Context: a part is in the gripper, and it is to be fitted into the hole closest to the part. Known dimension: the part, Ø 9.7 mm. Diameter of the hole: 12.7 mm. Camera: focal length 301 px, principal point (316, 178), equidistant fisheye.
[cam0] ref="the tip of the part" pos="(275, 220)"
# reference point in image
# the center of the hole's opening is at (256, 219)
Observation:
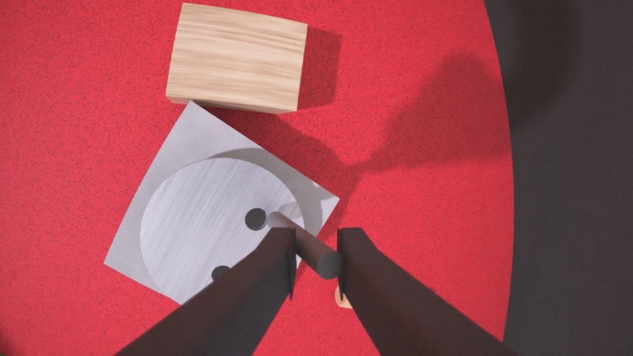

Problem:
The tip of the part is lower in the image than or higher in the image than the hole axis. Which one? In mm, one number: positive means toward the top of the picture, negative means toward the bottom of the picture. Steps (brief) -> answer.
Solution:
Tip at (275, 220), hole at (256, 219)
Gap along the axis ≈ 8.2 mm
Pushed straight in, it lands at (272, 216)
Its miss has a component of 1.7 px toward the top of the picture
Scale that way ≈ 1.78 px/mm
Offset = 1.7 / 1.78 = 1.0 mm
Final answer: 1.0
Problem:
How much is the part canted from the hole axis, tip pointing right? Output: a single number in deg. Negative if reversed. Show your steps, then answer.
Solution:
Tip at (275, 220)
50 mm back along its center line: (311, 250)
If it were straight, that would be at (310, 259)
The difference has a component of 1.7 px right
At about 2.61 px/mm, that's 1.7 / 2.61 = 0.7 mm
Its tail end leans asin(0.7 / 50) = 1° that way, so its tip points left
Final answer: -1
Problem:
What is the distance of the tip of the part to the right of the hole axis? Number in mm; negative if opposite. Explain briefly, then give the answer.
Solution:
Tip at (275, 220), hole at (256, 219)
Gap along the axis ≈ 8.2 mm
Pushed straight in, it lands at (272, 216)
Its miss has a component of 15.7 px right
Scale that way ≈ 1.82 px/mm
Offset = 15.7 / 1.82 = 8.6 mm
Final answer: 8.6
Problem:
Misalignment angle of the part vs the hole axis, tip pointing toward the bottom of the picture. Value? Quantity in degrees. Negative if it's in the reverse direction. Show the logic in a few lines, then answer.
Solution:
Tip at (275, 220)
50 mm back along its center line: (311, 250)
If it were straight, that would be at (310, 259)
The difference has a component of 8.8 px toward the top of the picture
At about 2.48 px/mm, that's 8.8 / 2.48 = 3.5 mm
Its tail end leans asin(3.5 / 50) = 4° that way, so its tip points toward the bottom of the picture
Final answer: 4
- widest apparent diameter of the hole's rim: 23 px
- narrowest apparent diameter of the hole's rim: 22 px
